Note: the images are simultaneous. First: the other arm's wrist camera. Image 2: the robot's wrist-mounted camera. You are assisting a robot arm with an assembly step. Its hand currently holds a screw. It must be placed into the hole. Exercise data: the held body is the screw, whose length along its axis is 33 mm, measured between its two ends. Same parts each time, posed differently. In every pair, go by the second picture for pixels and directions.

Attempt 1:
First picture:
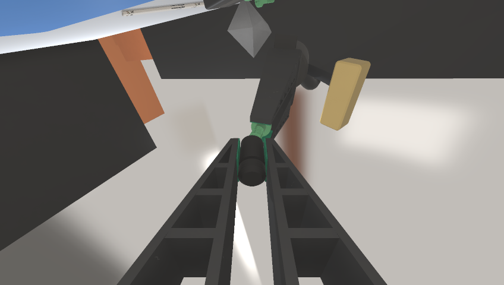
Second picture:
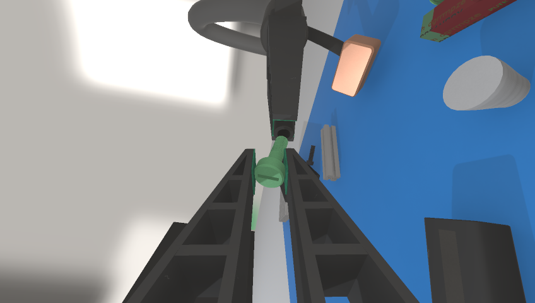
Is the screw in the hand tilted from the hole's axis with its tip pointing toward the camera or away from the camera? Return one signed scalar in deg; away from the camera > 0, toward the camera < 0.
+12.5
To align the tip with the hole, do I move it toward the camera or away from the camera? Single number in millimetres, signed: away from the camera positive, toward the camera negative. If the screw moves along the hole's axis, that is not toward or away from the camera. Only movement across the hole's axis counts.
+1.6
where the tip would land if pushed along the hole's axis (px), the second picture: [281, 132]
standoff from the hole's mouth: 7.8 mm

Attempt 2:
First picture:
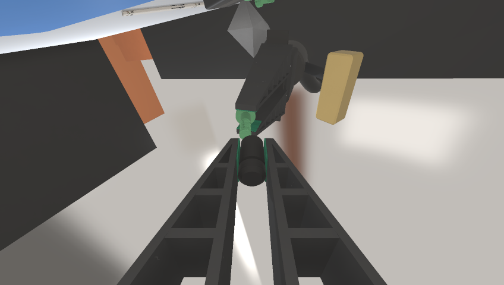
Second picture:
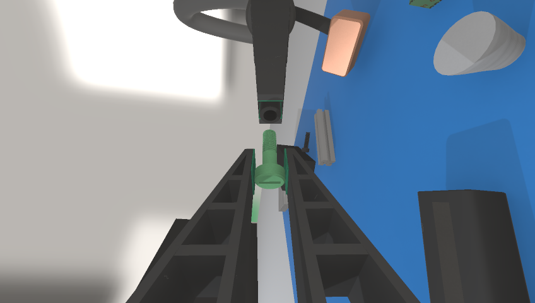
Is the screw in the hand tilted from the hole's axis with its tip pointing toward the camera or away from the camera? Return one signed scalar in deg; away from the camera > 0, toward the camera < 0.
-1.2
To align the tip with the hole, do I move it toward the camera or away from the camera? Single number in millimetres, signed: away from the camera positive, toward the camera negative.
-4.3
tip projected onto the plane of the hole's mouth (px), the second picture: [269, 121]
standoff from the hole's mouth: 11.3 mm
